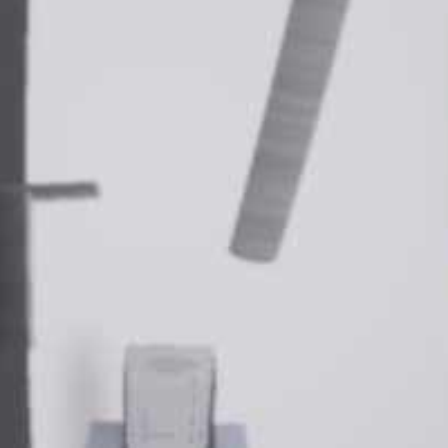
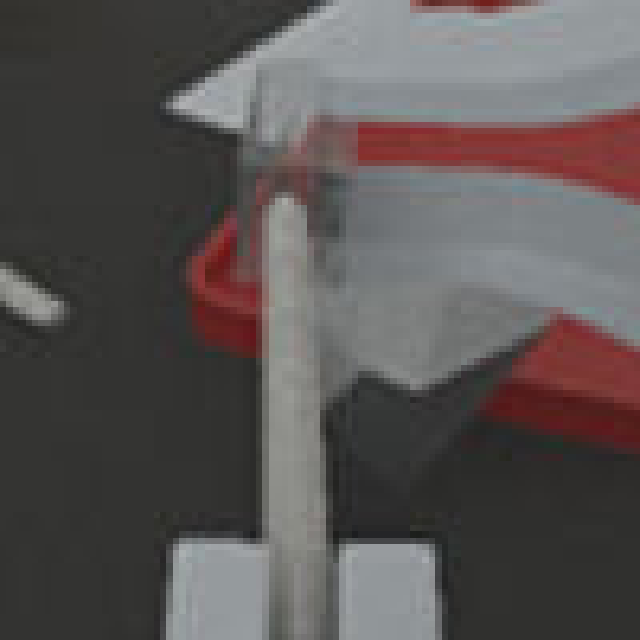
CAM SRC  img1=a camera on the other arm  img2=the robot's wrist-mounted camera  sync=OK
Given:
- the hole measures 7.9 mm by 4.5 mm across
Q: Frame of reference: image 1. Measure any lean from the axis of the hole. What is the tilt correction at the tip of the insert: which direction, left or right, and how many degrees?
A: Right, 10°
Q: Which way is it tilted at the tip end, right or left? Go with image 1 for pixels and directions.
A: left
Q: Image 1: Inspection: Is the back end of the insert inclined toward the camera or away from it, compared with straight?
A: The back end is inclined 4° toward the camera.
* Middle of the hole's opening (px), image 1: (170, 363)
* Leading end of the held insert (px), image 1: (251, 256)
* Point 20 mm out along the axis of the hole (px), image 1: (173, 248)
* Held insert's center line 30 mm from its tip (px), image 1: (306, 55)
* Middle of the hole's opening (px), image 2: (291, 226)
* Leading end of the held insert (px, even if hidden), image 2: (286, 230)
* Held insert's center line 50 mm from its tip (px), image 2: (296, 509)
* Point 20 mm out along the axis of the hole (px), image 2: (273, 338)
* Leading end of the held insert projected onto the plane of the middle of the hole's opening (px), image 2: (302, 127)
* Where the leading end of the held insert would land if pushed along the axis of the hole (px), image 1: (241, 367)
